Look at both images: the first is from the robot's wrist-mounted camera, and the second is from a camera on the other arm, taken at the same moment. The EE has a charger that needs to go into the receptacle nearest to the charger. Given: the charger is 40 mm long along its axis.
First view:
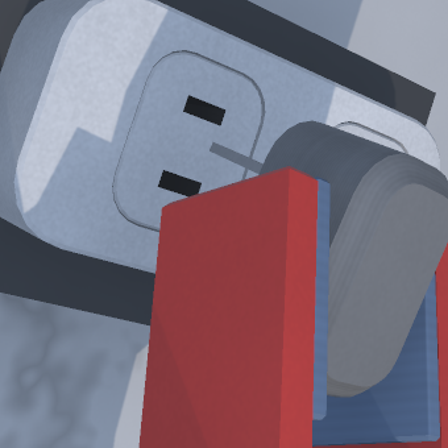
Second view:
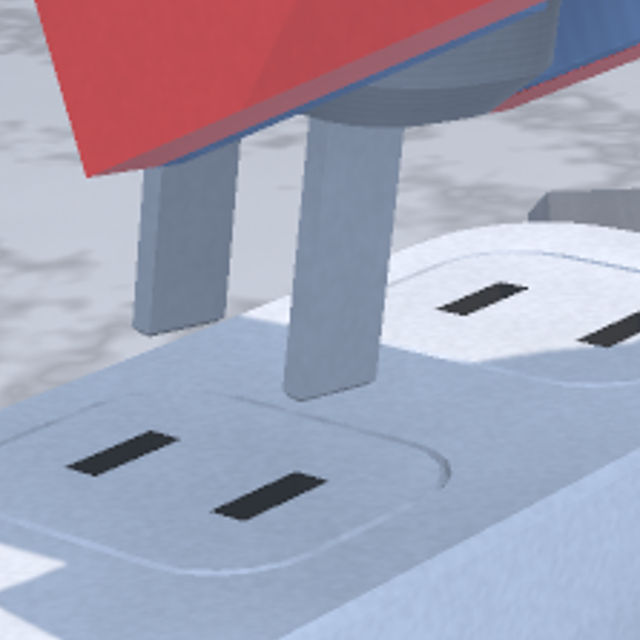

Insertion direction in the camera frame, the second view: [0.04, 0.91, 0.41]
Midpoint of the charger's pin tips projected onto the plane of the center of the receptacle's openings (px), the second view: [262, 494]
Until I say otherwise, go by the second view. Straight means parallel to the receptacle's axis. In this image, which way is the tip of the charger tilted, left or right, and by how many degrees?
Left, 9 degrees
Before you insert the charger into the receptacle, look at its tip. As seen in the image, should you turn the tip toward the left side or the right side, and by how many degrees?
The right side, 9 degrees
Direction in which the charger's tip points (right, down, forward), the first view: [-0.60, -0.24, 0.76]
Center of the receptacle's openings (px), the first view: [192, 147]
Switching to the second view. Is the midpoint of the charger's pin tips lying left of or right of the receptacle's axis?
Right
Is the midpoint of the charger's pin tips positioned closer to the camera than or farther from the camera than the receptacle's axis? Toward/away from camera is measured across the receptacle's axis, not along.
Closer
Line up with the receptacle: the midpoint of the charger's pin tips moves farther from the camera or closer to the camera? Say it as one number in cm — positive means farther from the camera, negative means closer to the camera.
0.42
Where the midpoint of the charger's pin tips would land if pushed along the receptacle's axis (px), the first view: [180, 181]
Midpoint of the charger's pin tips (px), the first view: [207, 189]
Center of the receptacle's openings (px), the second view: [195, 474]
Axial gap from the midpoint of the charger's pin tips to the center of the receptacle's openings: 0.87 cm
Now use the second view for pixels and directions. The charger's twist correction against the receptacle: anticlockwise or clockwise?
The twist correction is anticlockwise.
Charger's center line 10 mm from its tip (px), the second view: [267, 196]
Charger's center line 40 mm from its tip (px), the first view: [390, 286]
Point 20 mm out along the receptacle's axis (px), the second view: [168, 159]
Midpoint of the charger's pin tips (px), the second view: [252, 358]
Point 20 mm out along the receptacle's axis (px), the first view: [260, 164]
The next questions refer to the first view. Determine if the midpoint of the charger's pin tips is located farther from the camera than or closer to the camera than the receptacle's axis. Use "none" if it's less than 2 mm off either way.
none
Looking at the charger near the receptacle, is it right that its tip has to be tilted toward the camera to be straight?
No
